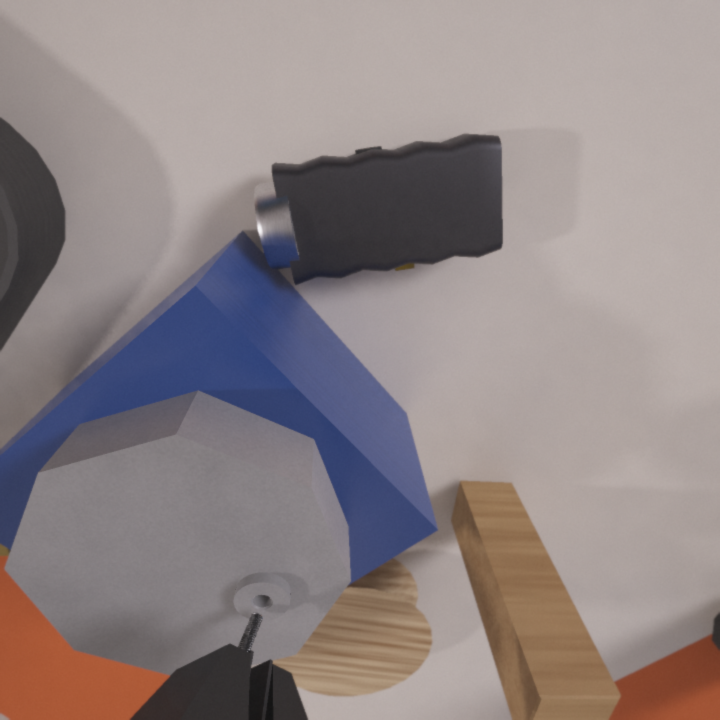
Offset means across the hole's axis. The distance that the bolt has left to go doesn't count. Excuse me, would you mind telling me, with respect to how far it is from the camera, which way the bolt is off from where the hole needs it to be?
Too far from the camera
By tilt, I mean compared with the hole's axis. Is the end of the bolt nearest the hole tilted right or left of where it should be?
right
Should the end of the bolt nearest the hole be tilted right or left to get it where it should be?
left
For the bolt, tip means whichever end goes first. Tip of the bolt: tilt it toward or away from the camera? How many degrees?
Away, 8°
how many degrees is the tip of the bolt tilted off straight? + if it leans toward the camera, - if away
+8°
